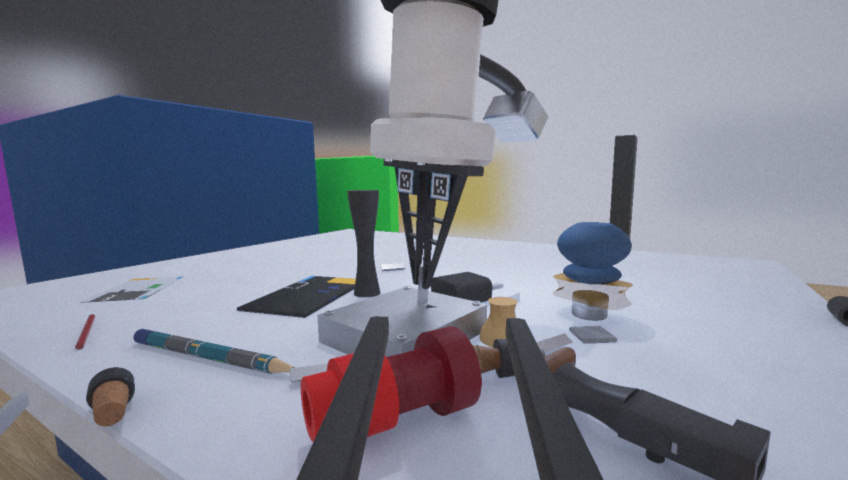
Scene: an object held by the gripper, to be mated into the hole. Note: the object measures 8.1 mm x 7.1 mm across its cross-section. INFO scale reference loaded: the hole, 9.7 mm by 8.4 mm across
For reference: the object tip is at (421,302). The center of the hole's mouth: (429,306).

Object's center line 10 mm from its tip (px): (422,289)
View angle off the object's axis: 68°
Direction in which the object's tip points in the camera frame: [-0.06, 0.97, 0.23]
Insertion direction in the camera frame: [0.01, 0.99, 0.16]
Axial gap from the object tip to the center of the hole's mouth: 1 mm
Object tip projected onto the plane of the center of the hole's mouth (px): (421,304)

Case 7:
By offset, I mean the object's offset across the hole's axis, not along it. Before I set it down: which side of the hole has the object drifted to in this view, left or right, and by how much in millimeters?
Left, 6 millimeters

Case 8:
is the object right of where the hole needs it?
no

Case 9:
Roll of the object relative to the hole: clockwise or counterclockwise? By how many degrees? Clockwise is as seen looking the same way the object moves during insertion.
Hard to tell from this view: somewhere between 4° clockwise and 38° counterclockwise. I'd look again from closer, or from another side.

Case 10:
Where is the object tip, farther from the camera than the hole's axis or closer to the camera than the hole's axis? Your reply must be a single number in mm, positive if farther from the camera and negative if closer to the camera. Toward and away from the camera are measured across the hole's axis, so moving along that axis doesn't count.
5

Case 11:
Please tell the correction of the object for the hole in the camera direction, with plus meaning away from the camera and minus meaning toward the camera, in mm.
-5 mm
